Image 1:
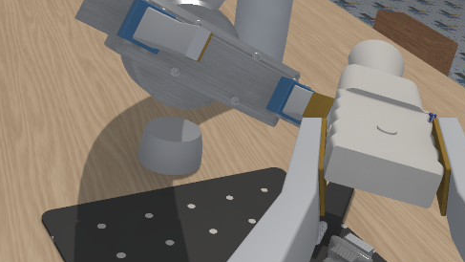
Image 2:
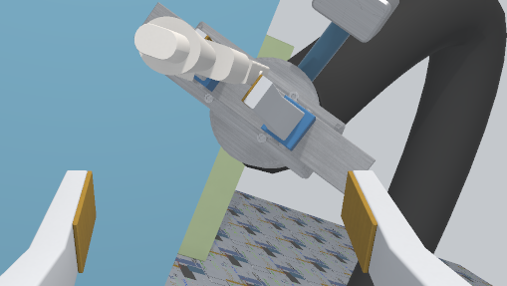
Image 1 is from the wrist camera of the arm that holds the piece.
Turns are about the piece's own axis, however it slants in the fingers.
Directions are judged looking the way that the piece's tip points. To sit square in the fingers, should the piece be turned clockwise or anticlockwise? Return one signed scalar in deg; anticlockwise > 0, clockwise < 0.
17

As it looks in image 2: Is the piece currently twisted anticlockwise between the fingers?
yes

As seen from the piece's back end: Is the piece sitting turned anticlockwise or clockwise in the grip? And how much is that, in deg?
clockwise, 17°
